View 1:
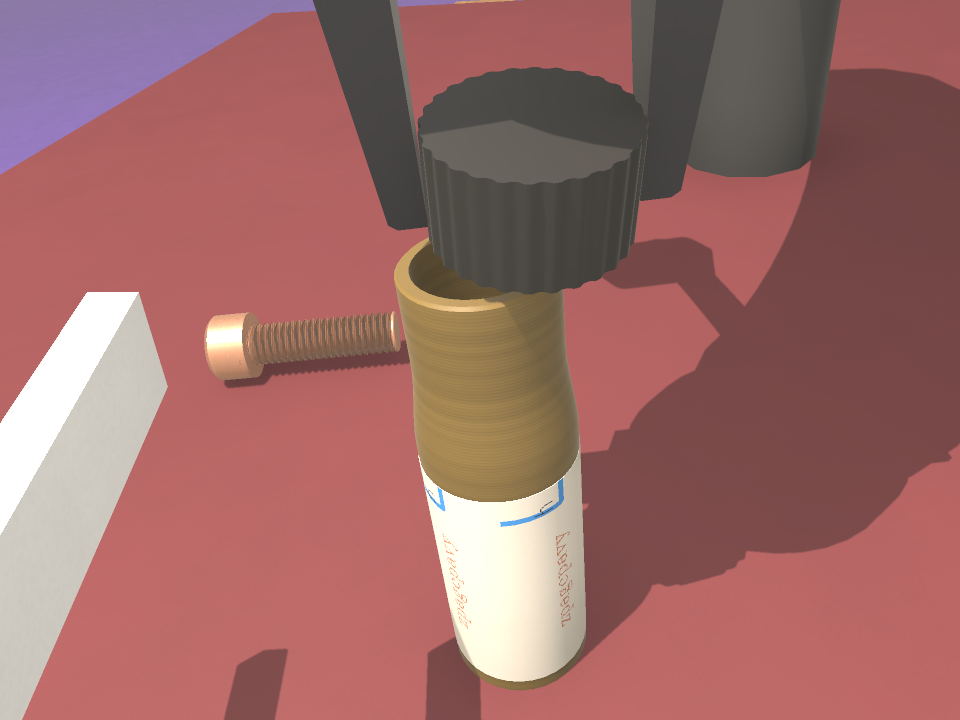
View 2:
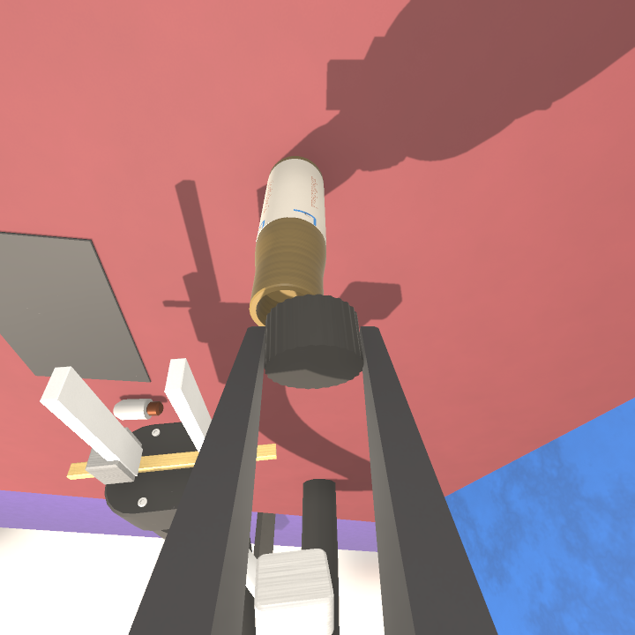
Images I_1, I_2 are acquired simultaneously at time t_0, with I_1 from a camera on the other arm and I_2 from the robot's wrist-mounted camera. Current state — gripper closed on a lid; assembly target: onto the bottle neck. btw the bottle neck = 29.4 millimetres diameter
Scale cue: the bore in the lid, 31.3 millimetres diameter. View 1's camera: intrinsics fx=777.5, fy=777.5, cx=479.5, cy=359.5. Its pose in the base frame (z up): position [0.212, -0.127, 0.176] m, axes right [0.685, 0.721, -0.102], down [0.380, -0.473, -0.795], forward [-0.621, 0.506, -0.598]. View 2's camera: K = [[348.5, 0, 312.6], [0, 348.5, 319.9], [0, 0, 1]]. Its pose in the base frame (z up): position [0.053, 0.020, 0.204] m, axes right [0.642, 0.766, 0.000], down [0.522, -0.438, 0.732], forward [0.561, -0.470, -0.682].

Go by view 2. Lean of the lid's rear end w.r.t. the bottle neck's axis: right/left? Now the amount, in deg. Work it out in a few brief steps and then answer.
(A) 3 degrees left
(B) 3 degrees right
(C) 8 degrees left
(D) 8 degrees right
Leading end at [311, 322]
10 mm back along its center line: [313, 345]
If it were straight, that would be at [311, 342]
The difference has a component of 1.6 px right
At about 2.75 px/mm, that's 1.6 / 2.75 = 0.6 mm
Its rear end leans asin(0.6 / 10) = 3° that way, so its leading end points left
So: B

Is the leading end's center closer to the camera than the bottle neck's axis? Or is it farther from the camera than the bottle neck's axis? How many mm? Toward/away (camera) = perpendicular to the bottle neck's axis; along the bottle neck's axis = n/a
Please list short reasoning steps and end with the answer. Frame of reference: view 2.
View 2: leading end at [311, 322], bottle neck at [286, 312]
View 1: leading end at [531, 226], bottle neck at [477, 262]
Let g be the gap along the axis, d the offset away from view 2's camera, and s the offset to the right in view 2
s ≈ 9.8 mm
In view 2 it looks 2.9 mm out along the axis: 0.72 g + 0.69 d - 0.03 s = 2.9
In view 1 it looks 4.8 mm out along the axis: 0.87 g - 0.49 d - 0.03 s = 4.8
Solving: g = 5.3 mm, d = -0.9 mm
So: Closer, 0.9 mm

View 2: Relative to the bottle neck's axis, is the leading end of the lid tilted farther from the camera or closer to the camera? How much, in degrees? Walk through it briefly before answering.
Leading end at [311, 322]
10 mm back along its center line: [313, 345]
If it were straight, that would be at [311, 342]
The difference has a component of 2.7 px farther from the camera
At about 1.74 px/mm, that's 2.7 / 1.74 = 1.6 mm
Its rear end leans asin(1.6 / 10) = 9° that way, so its leading end points closer to the camera
So: Closer, 9 degrees
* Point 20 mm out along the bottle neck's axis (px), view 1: [463, 152]
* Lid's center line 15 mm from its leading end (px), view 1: [531, 148]
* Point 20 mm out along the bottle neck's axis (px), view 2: [283, 353]
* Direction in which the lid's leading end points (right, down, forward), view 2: [-0.05, -0.83, 0.55]
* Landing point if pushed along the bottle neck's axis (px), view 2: [311, 312]
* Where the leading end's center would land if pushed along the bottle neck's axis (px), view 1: [533, 254]

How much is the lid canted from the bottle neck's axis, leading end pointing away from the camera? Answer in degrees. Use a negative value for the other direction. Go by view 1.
9

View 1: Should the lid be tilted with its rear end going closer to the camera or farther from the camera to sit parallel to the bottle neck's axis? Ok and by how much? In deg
Farther, 9 degrees
